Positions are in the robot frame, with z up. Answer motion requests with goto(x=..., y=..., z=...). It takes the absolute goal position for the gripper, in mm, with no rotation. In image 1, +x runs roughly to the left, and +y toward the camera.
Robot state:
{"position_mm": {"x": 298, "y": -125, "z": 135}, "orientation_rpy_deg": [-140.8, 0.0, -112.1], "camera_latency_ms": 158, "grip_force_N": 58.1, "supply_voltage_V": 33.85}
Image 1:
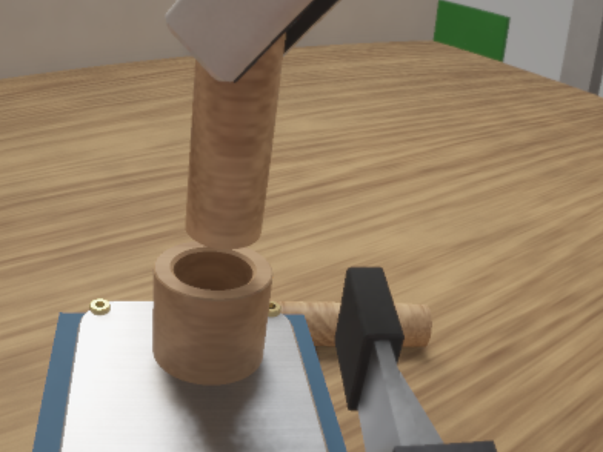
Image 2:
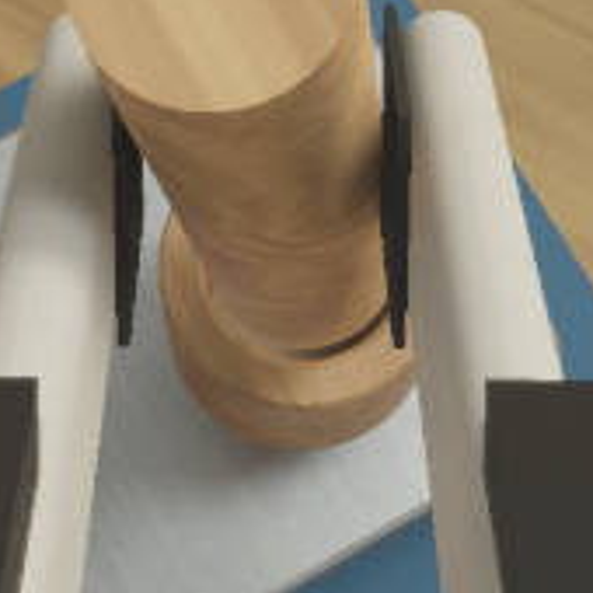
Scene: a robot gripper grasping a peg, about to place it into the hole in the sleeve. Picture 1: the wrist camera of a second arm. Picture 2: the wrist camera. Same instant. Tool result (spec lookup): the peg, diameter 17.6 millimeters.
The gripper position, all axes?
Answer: {"x": 298, "y": -125, "z": 135}
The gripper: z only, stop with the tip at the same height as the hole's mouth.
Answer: goto(x=298, y=-125, z=124)
